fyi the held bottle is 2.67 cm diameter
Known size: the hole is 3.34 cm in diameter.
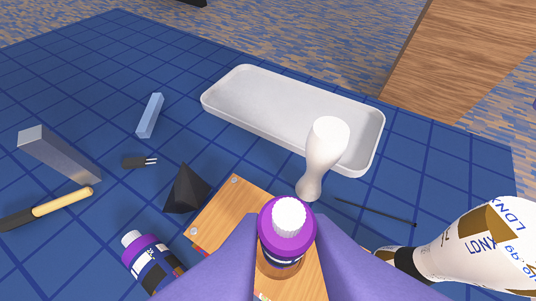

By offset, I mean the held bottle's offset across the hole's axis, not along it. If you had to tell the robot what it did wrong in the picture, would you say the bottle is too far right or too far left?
I'd say it's too far right.
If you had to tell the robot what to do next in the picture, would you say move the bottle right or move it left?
I'd say move it left.
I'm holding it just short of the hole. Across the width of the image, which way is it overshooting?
To the right.
